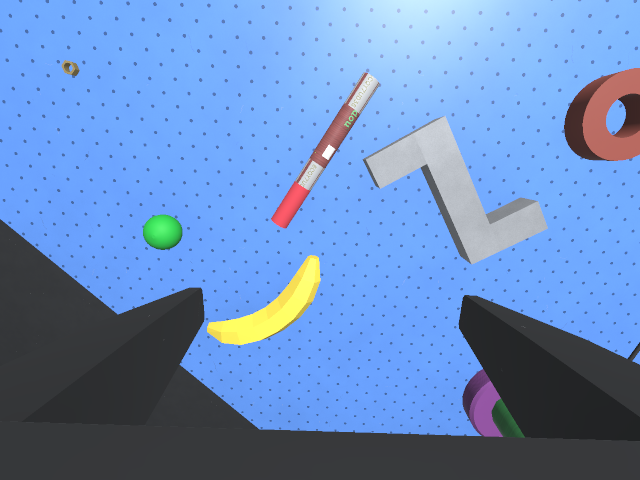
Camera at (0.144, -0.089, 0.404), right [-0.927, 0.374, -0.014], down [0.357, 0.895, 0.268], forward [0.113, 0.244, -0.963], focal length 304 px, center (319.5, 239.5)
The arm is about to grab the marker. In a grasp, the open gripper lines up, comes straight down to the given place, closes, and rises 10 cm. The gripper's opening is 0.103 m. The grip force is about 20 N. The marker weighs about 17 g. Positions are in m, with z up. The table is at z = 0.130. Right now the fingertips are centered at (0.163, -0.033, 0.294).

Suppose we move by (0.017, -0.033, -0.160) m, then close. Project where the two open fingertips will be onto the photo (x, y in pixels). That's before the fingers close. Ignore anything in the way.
(238, 194) and (354, 197)

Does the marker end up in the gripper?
Yes.

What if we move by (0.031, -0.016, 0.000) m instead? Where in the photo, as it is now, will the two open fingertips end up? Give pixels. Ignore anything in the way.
(117, 295) and (374, 302)

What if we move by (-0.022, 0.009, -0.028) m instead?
(273, 277) and (484, 283)
